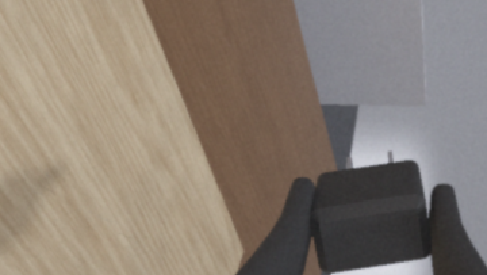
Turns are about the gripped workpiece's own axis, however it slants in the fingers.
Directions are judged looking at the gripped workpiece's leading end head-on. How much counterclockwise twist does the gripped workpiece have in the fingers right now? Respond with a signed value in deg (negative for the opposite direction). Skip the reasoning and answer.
-11

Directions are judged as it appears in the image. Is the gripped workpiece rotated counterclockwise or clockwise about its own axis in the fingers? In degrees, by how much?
Counterclockwise, 11°

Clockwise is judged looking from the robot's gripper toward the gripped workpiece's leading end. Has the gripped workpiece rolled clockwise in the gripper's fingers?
No
